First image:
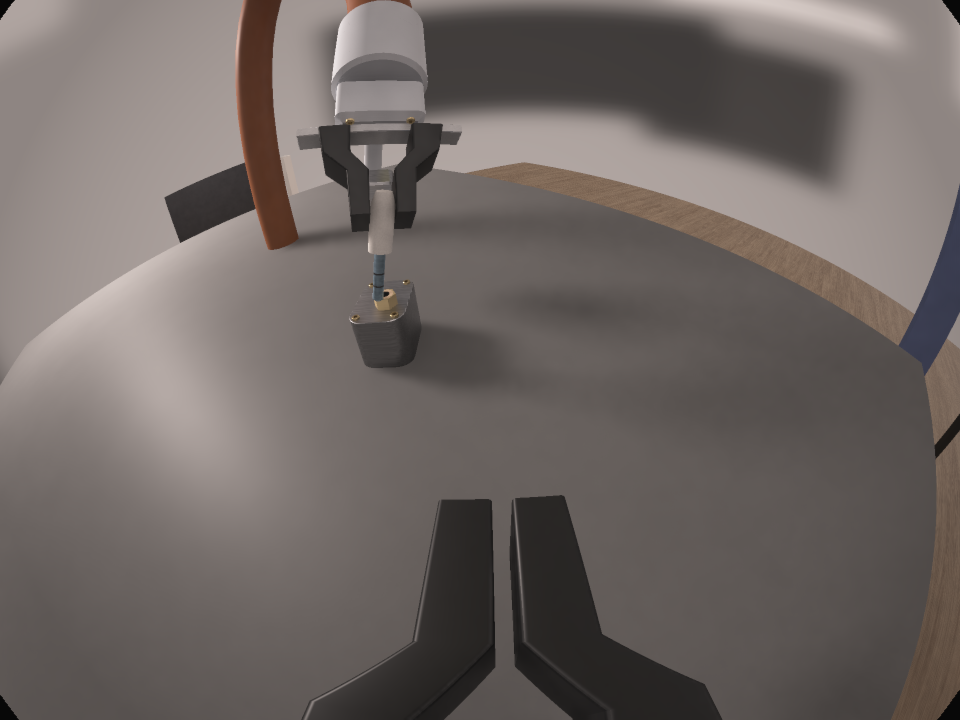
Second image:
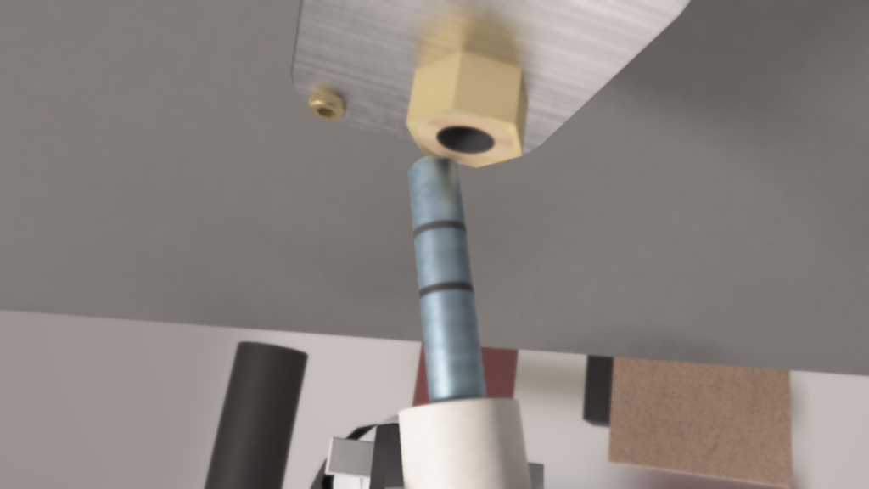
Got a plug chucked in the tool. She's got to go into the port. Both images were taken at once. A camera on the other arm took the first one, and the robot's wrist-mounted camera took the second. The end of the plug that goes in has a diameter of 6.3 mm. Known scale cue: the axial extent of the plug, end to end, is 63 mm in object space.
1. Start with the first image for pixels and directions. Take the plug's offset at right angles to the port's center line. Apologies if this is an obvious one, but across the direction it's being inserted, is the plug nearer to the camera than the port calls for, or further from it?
nearer

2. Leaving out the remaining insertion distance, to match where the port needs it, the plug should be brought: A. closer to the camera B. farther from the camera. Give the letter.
B

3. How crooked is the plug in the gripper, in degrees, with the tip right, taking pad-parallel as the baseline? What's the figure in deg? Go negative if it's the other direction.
-4

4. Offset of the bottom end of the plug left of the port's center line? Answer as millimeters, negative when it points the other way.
4.2

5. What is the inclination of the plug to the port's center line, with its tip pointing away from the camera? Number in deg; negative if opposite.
-1

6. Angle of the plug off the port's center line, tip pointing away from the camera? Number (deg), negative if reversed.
-1
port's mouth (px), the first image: [384, 294]
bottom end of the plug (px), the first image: [378, 299]
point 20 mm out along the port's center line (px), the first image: [377, 264]
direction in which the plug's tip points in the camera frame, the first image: [-0.16, 0.81, 0.56]
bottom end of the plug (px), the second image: [432, 163]
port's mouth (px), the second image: [465, 140]
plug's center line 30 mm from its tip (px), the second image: [458, 407]
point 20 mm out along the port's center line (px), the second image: [441, 305]
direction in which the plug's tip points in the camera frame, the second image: [-0.10, -0.94, 0.34]
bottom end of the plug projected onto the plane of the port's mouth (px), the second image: [433, 158]
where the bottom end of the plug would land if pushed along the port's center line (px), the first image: [378, 300]
